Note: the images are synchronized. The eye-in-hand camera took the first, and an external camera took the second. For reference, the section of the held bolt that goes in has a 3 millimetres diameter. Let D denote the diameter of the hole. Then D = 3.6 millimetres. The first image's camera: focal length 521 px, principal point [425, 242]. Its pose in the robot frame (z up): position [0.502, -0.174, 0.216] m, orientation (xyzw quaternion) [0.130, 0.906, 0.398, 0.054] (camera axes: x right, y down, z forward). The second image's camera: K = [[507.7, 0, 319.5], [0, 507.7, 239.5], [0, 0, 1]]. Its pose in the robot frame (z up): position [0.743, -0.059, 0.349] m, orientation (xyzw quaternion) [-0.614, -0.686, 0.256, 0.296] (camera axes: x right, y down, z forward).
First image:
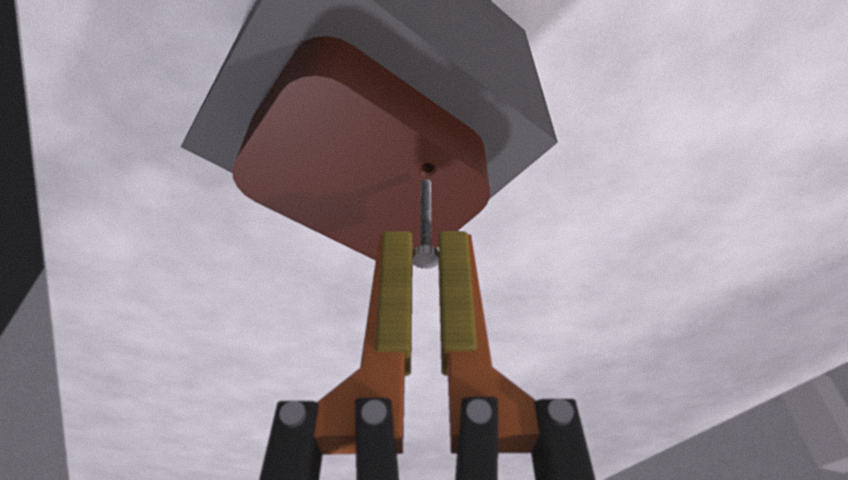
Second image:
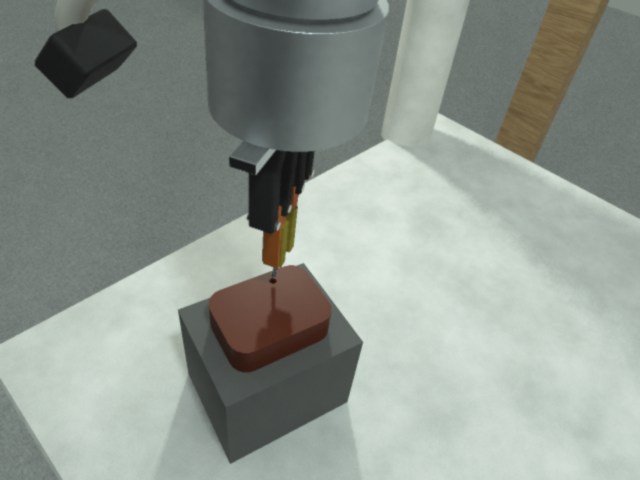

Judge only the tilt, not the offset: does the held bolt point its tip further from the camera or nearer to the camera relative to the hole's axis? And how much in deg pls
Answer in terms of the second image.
further, 2°
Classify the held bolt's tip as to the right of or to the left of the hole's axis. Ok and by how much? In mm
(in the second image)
right, 0.3 mm
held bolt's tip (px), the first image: [425, 182]
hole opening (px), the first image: [427, 169]
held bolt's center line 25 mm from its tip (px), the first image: [425, 254]
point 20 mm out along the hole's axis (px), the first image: [428, 218]
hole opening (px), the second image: [273, 280]
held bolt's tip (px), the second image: [273, 276]
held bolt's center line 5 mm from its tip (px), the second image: [274, 271]
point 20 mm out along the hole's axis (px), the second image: [273, 259]
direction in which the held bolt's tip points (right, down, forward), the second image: [-0.17, 0.68, 0.72]
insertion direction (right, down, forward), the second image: [-0.09, 0.71, 0.69]
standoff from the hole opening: 5.1 mm
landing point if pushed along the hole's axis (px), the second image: [273, 281]
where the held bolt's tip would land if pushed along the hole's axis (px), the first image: [425, 170]
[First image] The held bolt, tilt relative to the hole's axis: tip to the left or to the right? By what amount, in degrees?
right, 1°
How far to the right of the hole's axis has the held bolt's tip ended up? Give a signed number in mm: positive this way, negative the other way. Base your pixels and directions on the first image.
-0.5
